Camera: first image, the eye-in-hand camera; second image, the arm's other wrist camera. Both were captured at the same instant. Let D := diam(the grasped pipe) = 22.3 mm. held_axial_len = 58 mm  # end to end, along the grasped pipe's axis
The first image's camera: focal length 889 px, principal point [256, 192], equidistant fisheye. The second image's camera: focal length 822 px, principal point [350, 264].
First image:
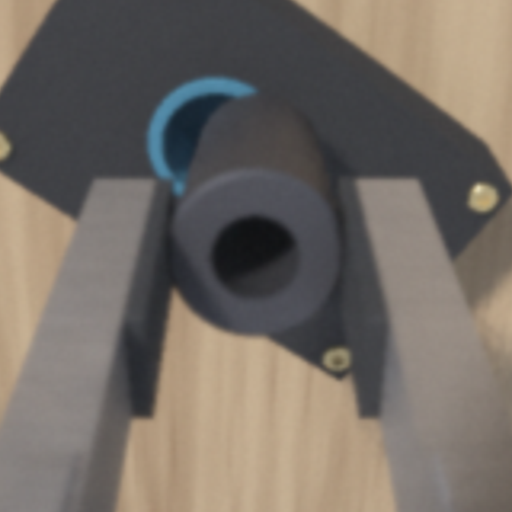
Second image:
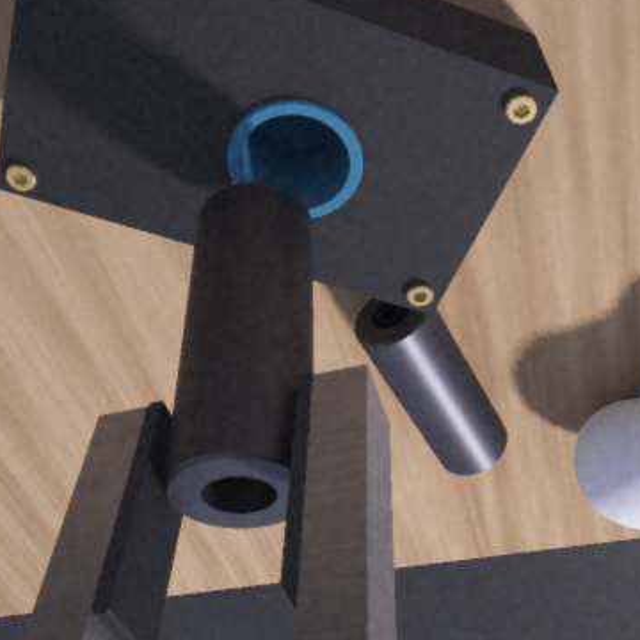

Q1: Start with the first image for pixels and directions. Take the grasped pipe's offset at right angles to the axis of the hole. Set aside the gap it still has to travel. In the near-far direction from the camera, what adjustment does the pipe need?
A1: Move it farther from the camera.
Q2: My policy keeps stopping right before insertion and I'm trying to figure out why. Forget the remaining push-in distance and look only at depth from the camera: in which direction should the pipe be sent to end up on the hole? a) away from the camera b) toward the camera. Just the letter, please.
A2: a
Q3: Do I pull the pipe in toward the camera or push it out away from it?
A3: Push it out away from the camera, 4.5 mm.
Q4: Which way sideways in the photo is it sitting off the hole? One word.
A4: right
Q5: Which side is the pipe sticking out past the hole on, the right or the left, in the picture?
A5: right
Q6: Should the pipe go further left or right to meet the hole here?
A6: left
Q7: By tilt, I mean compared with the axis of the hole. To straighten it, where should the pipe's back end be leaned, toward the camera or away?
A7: It should be leaned away from the camera.
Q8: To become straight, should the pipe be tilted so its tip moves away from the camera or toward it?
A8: It should be tilted so its tip moves toward the camera.
